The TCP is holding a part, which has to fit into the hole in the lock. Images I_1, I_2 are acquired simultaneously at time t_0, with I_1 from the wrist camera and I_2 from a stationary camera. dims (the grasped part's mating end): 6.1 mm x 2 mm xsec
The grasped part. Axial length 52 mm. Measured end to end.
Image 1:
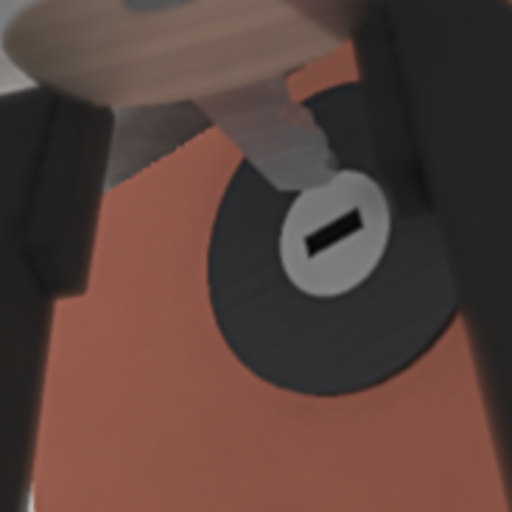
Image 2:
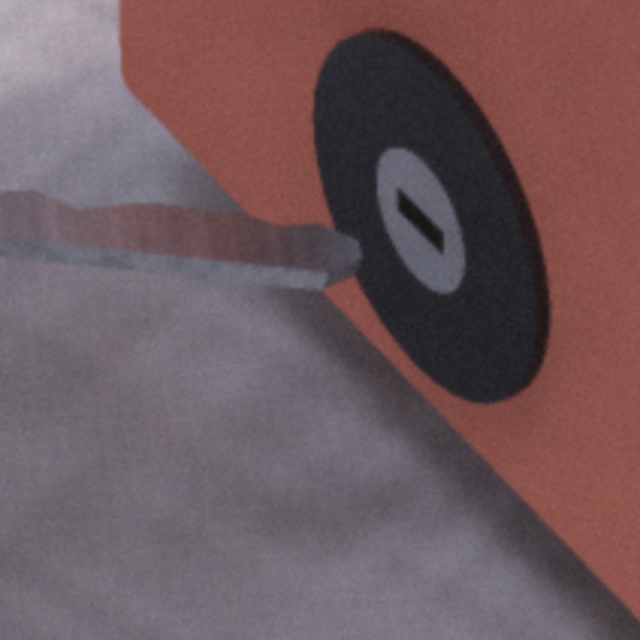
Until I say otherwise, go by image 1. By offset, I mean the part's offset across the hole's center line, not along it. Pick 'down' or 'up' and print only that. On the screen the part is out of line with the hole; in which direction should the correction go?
down
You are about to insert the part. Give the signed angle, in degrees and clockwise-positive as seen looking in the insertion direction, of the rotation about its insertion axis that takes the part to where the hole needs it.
-7°
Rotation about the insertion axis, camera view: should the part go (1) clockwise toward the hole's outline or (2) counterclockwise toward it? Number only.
2
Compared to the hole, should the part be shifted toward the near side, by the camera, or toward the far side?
Toward the near side, 1.0 mm.
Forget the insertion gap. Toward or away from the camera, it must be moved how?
Toward the camera
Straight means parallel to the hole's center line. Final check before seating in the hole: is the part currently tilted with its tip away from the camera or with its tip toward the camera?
It is tilted with its tip 28° away from the camera.
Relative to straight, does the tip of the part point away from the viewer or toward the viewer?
away
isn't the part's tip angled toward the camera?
no
